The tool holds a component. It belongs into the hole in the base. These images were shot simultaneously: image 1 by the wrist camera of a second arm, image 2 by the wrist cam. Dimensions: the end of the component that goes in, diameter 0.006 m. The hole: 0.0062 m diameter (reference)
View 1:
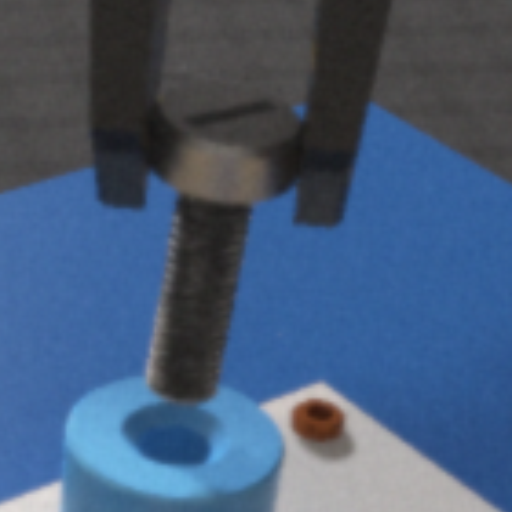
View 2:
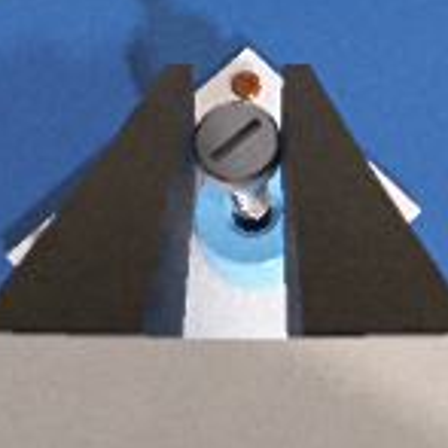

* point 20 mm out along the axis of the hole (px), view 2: (247, 163)
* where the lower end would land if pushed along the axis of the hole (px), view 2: (252, 209)
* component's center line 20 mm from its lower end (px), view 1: (221, 163)
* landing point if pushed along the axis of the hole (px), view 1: (175, 433)
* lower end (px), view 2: (251, 200)
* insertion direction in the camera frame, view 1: [-0.05, 0.79, 0.61]
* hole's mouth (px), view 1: (175, 433)
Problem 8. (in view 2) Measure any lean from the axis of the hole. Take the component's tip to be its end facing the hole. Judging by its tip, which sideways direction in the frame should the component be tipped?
Left
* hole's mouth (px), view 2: (251, 209)
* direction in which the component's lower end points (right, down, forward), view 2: [0.07, 0.39, 0.92]
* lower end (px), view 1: (181, 386)
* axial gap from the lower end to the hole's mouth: 4.6 mm
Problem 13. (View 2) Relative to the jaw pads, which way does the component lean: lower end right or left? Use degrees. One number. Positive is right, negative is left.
+4
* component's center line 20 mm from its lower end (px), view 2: (239, 151)
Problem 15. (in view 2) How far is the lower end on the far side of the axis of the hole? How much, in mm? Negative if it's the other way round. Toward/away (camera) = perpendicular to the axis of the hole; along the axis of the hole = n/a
0.0
